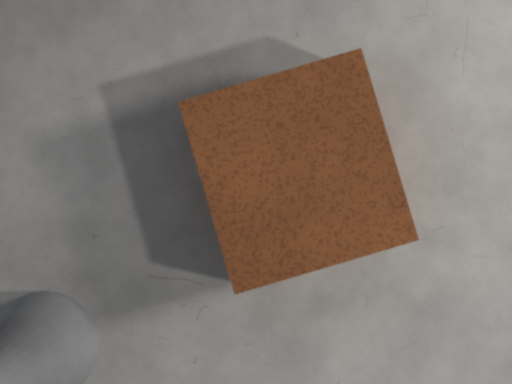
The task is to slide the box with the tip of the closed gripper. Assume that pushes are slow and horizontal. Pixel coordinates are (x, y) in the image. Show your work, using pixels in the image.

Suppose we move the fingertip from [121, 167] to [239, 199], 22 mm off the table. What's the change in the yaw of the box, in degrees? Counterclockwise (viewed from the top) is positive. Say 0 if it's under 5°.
Center of mass: [295, 173]
Looking along the push, its line passes 22 mm right of the center of mass.
Pushing on the right turns it counterclockwise.
Answer: 21
